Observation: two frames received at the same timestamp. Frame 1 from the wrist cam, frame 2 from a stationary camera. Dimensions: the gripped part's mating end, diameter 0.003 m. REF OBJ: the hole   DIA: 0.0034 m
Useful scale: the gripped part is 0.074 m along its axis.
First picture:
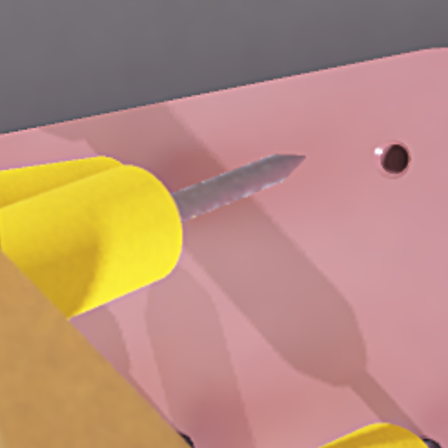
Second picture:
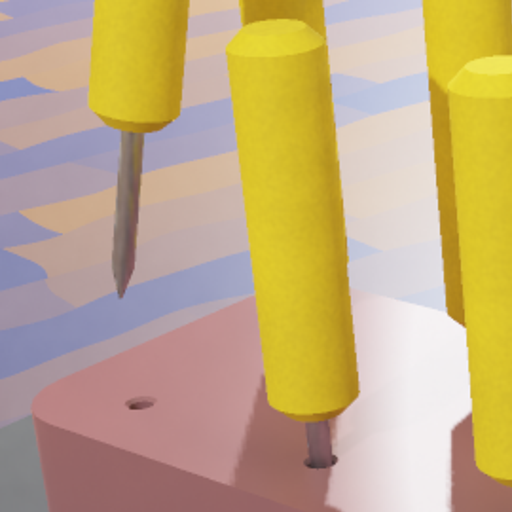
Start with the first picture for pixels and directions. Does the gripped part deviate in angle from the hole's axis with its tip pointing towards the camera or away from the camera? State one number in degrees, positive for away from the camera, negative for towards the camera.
-9
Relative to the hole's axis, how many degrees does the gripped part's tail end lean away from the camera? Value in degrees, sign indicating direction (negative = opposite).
9
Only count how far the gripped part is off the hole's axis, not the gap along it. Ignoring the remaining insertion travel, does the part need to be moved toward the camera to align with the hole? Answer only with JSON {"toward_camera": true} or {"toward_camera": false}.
{"toward_camera": true}
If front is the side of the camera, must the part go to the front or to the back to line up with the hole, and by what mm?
To the front, 1.4 mm.
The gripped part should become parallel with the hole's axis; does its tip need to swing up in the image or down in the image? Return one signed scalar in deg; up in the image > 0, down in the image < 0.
-8
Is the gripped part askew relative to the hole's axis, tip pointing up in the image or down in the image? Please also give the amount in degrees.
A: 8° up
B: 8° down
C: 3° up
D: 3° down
A
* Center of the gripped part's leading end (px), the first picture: (304, 157)
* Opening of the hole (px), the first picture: (392, 159)
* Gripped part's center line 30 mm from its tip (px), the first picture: (108, 234)
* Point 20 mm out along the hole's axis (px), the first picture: (301, 176)
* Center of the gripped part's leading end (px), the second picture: (120, 298)
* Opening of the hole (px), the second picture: (140, 402)
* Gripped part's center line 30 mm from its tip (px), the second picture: (136, 80)
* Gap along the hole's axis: 16.5 mm
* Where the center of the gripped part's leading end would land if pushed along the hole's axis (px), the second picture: (137, 410)
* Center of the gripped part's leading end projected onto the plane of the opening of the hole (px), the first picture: (377, 144)
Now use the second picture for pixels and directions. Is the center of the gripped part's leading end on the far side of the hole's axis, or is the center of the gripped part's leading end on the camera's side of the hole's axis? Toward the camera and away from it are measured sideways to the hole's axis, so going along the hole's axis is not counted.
Camera's side
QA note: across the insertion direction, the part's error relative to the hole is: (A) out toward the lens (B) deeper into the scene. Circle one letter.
A
